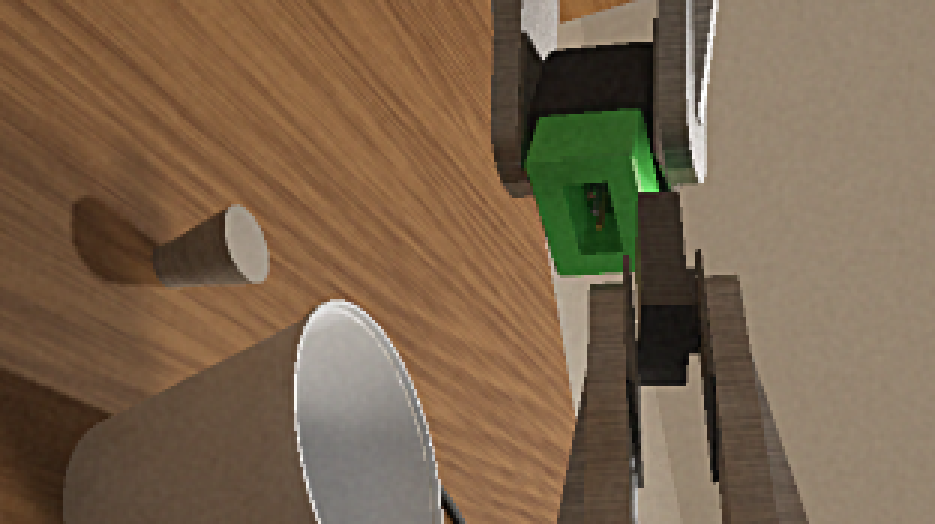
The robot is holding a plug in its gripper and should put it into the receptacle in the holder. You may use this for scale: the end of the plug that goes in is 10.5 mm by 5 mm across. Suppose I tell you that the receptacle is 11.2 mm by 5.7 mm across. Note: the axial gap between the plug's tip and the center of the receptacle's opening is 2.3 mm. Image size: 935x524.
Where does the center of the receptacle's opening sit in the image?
(594, 219)
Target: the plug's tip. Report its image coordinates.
(656, 225)
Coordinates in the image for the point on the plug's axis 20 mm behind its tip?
(664, 337)
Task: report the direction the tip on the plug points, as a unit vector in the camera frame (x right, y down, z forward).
[-0.07, -0.63, 0.78]
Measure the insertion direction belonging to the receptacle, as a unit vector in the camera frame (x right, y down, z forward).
[0.06, -0.64, 0.76]
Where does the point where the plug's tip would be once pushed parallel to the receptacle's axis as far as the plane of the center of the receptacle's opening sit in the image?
(658, 213)
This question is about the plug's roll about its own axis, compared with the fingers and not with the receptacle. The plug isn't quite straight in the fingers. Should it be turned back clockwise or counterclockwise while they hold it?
It should be turned back counterclockwise, 6 degrees.
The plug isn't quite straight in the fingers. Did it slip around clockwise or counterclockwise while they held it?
It slipped around clockwise, 6 degrees.
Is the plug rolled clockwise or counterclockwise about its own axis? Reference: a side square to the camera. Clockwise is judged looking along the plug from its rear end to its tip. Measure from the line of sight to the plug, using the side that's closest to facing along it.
Clockwise
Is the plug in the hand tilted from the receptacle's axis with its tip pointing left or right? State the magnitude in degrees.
Left, 7°
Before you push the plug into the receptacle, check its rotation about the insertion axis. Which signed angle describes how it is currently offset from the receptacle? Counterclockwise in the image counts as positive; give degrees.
-12°
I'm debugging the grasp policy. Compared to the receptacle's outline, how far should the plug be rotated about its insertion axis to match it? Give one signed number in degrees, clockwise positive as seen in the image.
-12°
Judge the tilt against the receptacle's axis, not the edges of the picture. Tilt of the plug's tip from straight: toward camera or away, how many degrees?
Away, 2°
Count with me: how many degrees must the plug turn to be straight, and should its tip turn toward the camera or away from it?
2 degrees, toward the camera.
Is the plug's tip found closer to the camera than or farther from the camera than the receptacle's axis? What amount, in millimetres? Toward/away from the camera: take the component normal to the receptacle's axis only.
Closer, 2.7 mm
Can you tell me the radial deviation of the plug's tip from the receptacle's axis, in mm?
8.2 mm
